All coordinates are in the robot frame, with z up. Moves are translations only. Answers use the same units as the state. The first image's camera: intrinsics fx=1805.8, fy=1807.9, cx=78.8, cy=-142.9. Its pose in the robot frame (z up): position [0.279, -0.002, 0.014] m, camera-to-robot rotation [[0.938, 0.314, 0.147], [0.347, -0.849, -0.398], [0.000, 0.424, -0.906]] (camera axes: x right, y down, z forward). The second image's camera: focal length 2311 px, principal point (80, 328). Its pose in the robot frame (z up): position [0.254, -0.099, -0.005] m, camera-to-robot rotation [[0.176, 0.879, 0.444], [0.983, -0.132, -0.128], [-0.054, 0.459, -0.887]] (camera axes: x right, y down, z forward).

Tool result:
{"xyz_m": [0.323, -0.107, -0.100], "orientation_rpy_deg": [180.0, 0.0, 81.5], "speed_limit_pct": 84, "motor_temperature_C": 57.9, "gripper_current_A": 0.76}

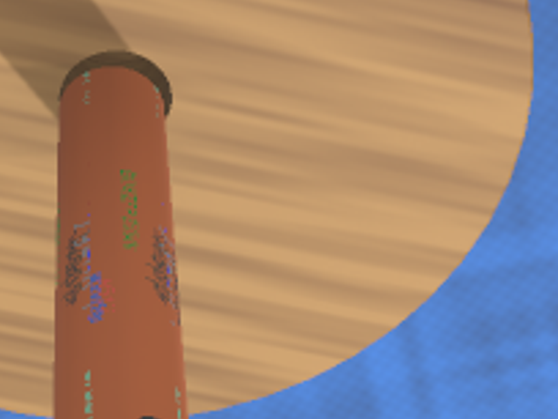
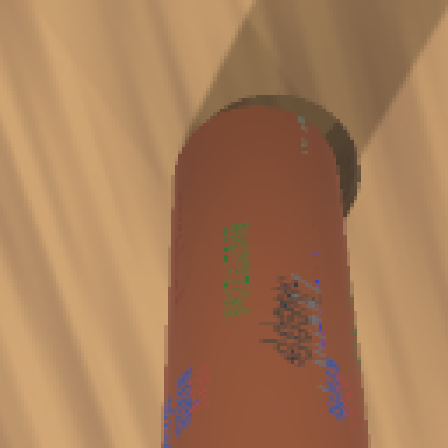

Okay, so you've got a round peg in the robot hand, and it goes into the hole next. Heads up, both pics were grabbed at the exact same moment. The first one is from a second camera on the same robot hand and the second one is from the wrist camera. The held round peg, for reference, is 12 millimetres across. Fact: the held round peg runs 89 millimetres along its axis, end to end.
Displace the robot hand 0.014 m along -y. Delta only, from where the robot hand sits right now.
[0.000, -0.014, 0.000]
